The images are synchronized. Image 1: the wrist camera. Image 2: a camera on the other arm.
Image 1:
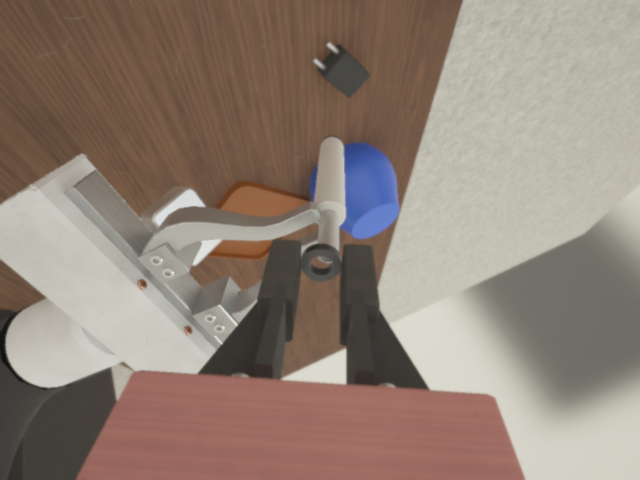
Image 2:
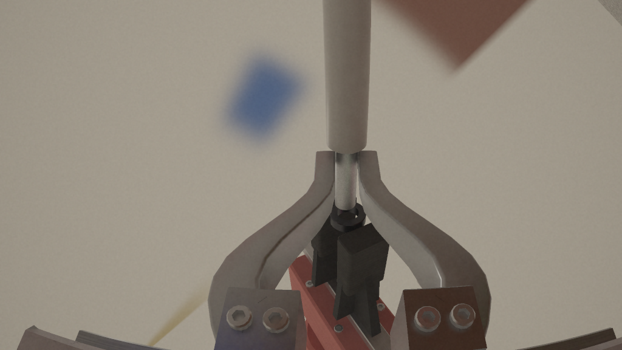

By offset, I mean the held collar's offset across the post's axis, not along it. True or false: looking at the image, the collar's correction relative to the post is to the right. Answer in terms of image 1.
True
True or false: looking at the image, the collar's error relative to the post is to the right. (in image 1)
False
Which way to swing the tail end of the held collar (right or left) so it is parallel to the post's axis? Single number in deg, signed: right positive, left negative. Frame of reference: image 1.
0
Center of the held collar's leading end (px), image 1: (321, 259)
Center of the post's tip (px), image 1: (327, 256)
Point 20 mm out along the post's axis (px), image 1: (326, 290)
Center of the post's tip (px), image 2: (345, 205)
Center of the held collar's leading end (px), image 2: (347, 212)
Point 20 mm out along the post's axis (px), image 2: (344, 236)
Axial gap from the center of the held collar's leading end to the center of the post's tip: 2.2 mm
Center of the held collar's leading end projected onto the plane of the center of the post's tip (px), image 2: (348, 208)
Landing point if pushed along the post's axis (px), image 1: (321, 255)
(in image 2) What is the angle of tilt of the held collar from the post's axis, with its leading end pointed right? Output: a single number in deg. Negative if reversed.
0
